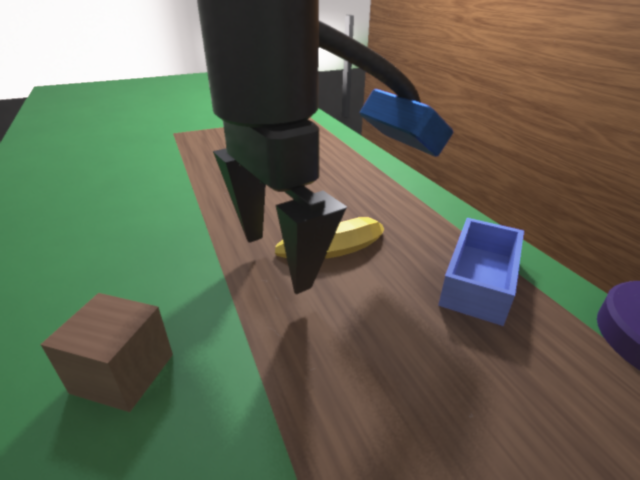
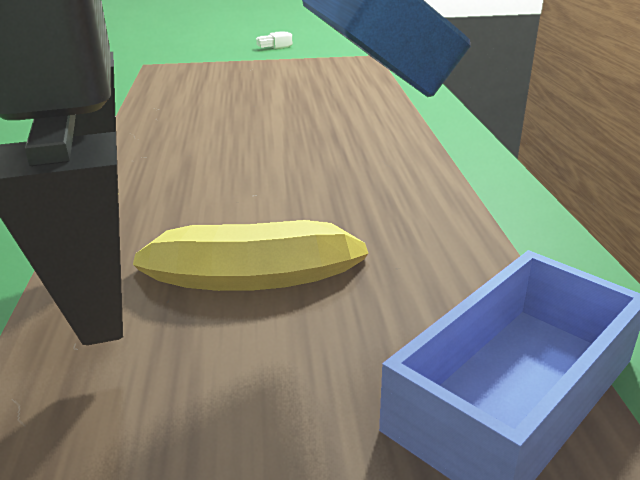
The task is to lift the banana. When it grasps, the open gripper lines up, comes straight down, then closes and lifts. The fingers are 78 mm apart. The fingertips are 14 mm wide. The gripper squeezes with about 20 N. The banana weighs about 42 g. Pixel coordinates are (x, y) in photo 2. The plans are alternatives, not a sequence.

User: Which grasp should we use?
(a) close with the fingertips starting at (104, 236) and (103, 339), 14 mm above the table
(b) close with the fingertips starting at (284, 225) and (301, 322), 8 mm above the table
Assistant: (b)
